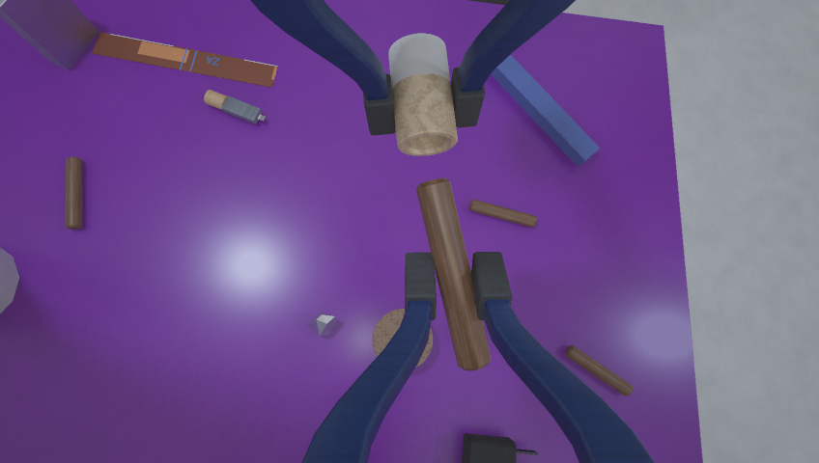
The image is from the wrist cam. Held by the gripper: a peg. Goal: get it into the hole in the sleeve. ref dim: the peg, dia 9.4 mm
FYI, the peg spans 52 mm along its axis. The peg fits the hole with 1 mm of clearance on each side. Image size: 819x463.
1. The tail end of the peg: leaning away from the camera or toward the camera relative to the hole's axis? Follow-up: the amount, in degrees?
Away, 15 degrees

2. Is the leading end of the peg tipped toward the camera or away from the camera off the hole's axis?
Toward

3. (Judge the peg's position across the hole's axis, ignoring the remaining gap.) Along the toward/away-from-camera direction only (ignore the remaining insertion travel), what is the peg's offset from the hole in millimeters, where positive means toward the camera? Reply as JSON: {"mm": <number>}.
{"mm": 2.3}

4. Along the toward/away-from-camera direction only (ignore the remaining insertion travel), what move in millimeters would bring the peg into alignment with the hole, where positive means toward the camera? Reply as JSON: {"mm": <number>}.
{"mm": -2.3}

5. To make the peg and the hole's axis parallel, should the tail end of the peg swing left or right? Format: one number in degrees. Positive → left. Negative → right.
+7

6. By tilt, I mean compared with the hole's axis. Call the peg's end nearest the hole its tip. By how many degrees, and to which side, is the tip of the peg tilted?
7° to the left
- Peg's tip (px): [431, 180]
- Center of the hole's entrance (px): [427, 144]
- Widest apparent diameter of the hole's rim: 41 px
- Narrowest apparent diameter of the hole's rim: 16 px
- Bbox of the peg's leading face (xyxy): [419, 177, 444, 183]
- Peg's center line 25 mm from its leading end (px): [452, 271]
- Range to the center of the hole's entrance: 12.5 cm
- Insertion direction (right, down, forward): [-0.10, -0.97, 0.21]
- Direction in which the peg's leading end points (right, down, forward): [-0.23, -0.97, -0.05]
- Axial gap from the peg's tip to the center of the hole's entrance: 11.3 mm
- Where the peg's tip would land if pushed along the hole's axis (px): [427, 141]
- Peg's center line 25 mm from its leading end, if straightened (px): [442, 273]
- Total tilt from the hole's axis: 17 degrees
